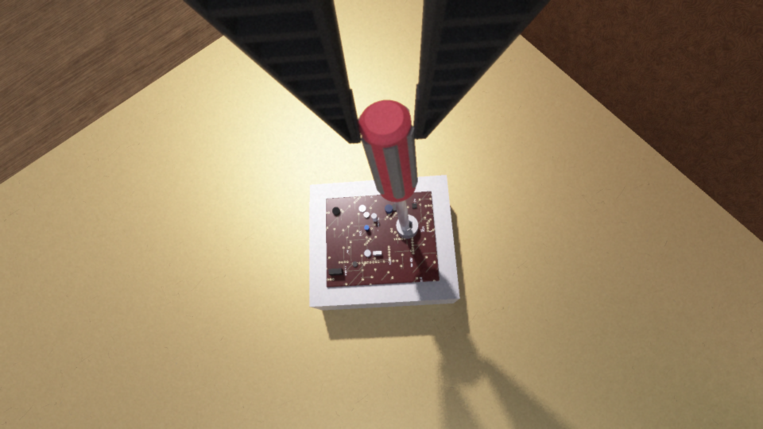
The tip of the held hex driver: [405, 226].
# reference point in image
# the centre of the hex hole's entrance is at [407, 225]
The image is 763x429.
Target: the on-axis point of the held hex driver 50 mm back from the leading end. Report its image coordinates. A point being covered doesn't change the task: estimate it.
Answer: [399, 199]

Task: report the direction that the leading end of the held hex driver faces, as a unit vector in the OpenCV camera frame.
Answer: [0.13, 0.35, 0.93]

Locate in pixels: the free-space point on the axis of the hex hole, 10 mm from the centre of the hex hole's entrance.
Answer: [407, 221]

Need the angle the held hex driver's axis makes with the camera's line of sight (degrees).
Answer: 19.0°

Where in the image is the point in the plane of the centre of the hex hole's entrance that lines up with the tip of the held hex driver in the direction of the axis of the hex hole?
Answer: [405, 226]

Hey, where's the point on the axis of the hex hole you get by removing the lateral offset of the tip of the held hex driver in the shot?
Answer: [407, 225]

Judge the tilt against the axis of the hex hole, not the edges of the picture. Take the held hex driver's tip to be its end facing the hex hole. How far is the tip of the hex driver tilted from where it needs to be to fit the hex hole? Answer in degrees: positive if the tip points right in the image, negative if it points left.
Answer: +2.8°

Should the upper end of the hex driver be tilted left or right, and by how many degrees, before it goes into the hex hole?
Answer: Right, 2.8 degrees

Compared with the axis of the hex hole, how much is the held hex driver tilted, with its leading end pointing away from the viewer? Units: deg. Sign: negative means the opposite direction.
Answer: -3.6

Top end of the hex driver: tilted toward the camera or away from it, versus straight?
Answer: Away

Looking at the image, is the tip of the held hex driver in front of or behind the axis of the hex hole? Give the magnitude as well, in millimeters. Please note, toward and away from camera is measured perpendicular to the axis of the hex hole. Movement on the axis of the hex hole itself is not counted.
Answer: In front, 1.2 mm

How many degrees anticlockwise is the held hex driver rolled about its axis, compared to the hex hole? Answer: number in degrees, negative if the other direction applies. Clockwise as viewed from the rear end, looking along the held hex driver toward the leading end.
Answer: 0.0

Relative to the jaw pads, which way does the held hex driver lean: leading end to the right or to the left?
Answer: Right
